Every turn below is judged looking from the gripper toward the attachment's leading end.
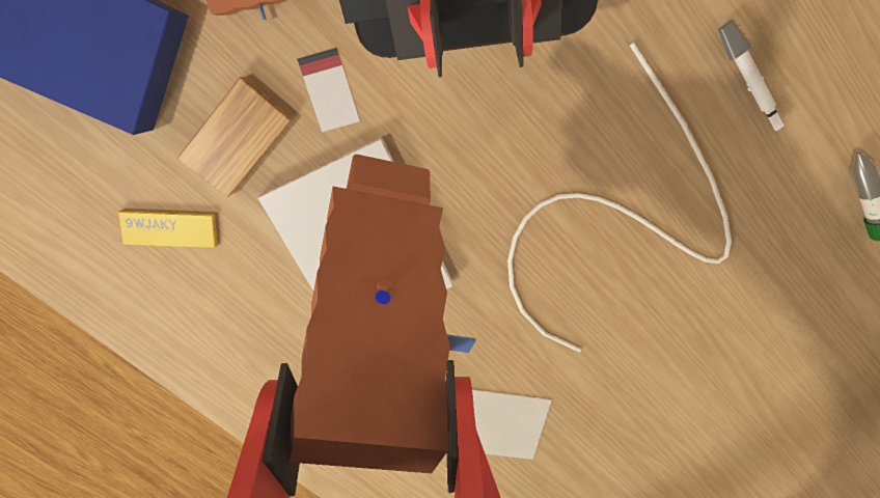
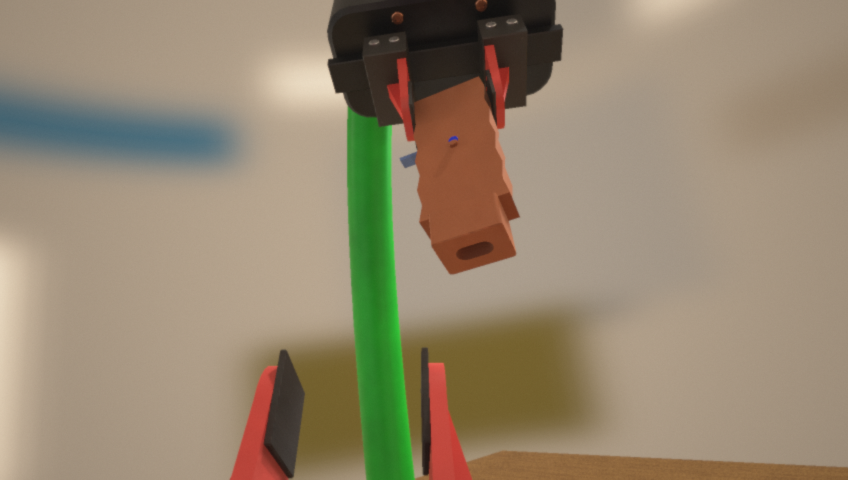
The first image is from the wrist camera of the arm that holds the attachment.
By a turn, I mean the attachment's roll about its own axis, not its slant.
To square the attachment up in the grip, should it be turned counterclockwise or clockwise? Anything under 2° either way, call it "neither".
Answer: Counterclockwise
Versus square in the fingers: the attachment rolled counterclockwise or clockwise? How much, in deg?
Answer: Clockwise, 16°
